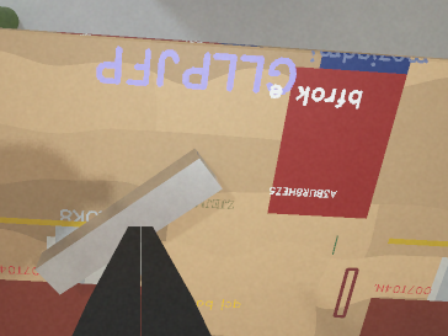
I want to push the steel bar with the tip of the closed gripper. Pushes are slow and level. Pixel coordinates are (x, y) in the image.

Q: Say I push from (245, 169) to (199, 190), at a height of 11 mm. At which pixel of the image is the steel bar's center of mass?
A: (125, 223)

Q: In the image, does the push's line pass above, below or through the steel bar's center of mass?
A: Through it

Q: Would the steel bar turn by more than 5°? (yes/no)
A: no
